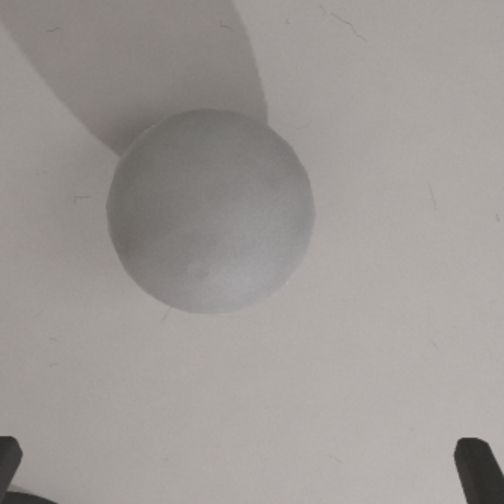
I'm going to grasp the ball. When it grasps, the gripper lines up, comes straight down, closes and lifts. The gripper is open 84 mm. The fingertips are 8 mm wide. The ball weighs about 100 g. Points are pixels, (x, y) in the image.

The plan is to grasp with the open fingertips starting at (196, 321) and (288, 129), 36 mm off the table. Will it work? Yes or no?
Yes
